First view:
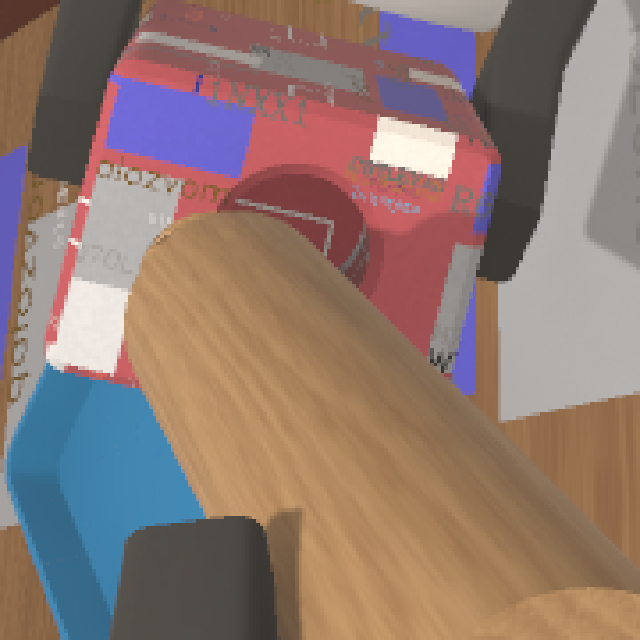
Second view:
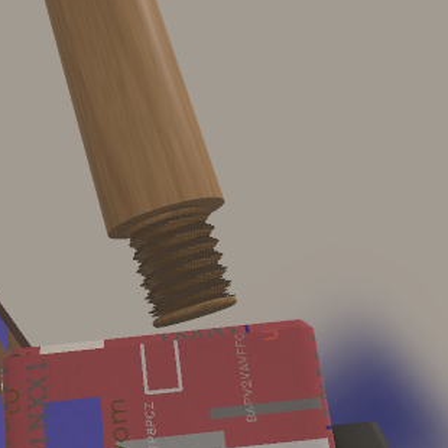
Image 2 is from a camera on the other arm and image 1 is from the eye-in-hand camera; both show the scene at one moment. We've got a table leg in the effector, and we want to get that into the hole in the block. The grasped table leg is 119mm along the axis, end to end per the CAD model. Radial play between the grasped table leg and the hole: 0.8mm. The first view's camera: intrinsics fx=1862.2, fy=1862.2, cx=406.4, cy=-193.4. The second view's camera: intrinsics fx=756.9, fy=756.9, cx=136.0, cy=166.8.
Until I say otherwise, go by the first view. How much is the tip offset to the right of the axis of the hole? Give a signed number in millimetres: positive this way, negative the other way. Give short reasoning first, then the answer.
Tip at [205, 282], hole at [294, 252]
Gap along the axis ≈ 5.5 mm
Pushed straight in, it lands at [207, 269]
Its miss has a component of 87.0 px left
Scale that way ≈ 8.74 px/mm
Offset = 87.0 / 8.74 = 10.0 mm
Answer: -10.0
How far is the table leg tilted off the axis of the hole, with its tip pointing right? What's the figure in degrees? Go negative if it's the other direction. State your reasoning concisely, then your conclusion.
Tip at [205, 282]
50 mm back along its center line: [295, 406]
If it were straight, that would be at [180, 441]
The difference has a component of 115.3 px right
At about 11.77 px/mm, that's 115.3 / 11.77 = 9.8 mm
Its rear end leans asin(9.8 / 50) = 11° that way, so its tip points left
Answer: -11
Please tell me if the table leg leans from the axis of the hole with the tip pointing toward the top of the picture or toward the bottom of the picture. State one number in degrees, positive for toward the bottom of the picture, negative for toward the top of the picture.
3
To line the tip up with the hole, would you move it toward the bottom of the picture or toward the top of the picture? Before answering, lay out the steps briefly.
Tip at [205, 282], hole at [294, 252]
Gap along the axis ≈ 5.5 mm
Pushed straight in, it lands at [207, 269]
Its miss has a component of 15.3 px toward the bottom of the picture
Scale that way ≈ 8.68 px/mm
Offset = 15.3 / 8.68 = 1.8 mm
Answer: Up
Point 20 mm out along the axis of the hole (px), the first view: [295, 301]
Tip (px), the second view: [195, 315]
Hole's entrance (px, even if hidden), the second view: [145, 350]
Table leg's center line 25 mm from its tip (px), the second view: [155, 183]
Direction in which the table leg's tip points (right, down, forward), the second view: [0.28, 0.92, -0.27]
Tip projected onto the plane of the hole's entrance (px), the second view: [199, 347]
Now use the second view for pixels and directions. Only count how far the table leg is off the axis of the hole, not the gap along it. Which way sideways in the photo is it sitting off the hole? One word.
right
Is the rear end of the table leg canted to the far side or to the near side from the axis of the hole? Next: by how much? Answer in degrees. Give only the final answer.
Near side, 6°
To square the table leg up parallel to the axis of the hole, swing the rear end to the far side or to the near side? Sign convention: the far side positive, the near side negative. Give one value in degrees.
6
